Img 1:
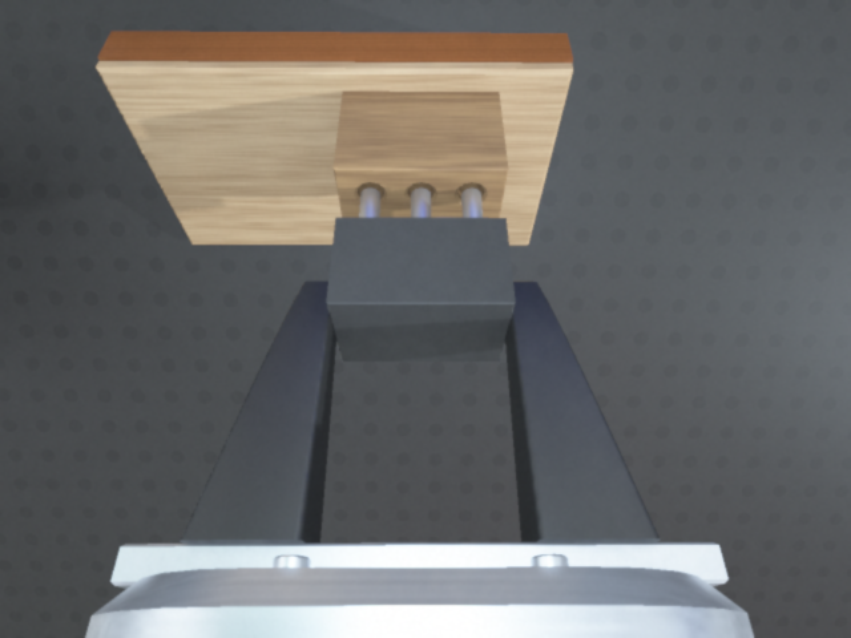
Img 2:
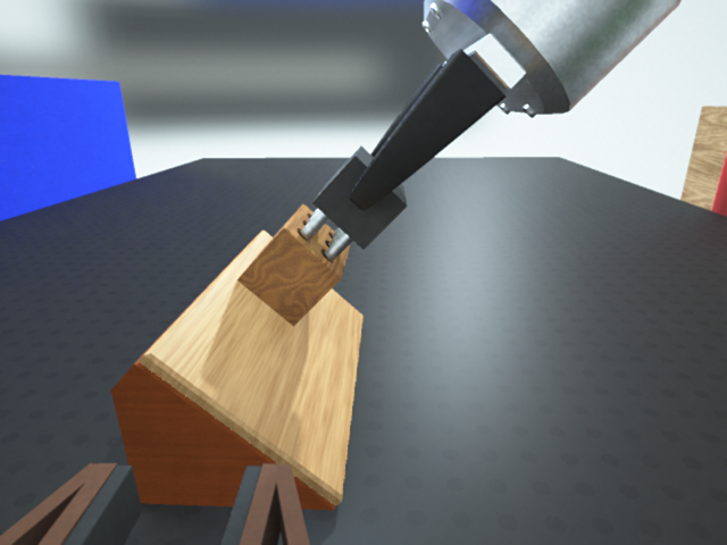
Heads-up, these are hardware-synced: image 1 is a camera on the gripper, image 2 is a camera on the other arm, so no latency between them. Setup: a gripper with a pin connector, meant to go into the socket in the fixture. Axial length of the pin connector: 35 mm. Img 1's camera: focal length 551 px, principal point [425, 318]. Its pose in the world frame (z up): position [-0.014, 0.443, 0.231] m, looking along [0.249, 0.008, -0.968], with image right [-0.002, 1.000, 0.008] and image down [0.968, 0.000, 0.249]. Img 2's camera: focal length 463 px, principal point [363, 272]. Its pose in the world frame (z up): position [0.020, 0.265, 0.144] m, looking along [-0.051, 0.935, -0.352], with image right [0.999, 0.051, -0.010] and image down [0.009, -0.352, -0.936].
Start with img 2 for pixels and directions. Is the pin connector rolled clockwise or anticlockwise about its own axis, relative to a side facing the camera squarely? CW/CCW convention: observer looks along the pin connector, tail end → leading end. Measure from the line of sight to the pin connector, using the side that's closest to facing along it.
anticlockwise

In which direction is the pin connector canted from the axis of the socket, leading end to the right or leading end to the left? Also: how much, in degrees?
0 degrees

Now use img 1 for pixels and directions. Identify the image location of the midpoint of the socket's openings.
[420, 211]

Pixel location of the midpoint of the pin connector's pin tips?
[421, 212]

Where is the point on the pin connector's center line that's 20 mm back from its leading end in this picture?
[421, 277]

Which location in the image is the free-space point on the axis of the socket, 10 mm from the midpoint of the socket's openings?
[420, 243]

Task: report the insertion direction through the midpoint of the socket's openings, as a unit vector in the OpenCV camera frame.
[0.00, -0.85, 0.53]

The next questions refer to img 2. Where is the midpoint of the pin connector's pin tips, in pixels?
[321, 237]

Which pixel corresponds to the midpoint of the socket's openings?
[321, 237]

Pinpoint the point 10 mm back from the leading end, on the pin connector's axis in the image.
[338, 219]

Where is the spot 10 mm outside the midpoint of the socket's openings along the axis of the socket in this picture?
[337, 219]

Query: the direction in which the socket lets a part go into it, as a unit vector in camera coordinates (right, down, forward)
[-0.68, 0.67, 0.29]

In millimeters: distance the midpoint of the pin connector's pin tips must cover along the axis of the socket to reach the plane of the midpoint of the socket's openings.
0.2 mm

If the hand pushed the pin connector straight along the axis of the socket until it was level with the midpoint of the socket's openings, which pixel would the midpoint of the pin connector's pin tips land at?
[321, 237]

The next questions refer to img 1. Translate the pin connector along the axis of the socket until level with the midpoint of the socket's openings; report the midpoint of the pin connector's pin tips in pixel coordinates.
[421, 211]
